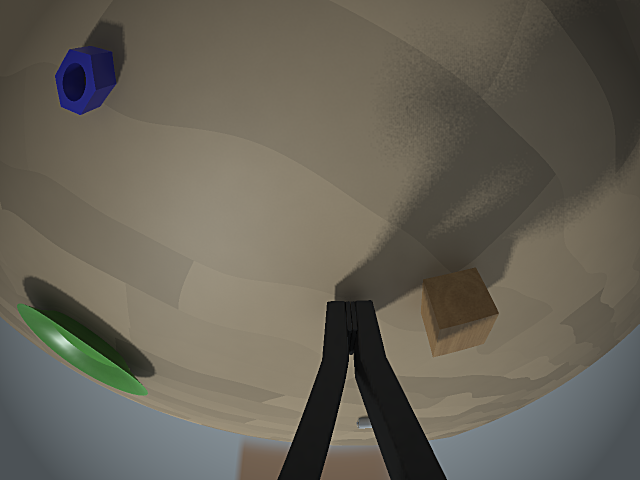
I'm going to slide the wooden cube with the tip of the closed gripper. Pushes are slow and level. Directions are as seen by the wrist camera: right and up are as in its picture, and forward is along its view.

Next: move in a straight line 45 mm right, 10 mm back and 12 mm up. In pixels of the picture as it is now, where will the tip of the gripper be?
(453, 289)

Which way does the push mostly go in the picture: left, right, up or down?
right

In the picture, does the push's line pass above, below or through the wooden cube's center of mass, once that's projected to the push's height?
Above it

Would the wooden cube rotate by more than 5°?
Yes.

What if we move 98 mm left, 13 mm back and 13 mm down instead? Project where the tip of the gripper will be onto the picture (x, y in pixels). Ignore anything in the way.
(140, 337)

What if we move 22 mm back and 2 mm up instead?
(355, 329)

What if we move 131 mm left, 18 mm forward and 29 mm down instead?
(134, 337)

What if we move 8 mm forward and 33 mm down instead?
(344, 373)
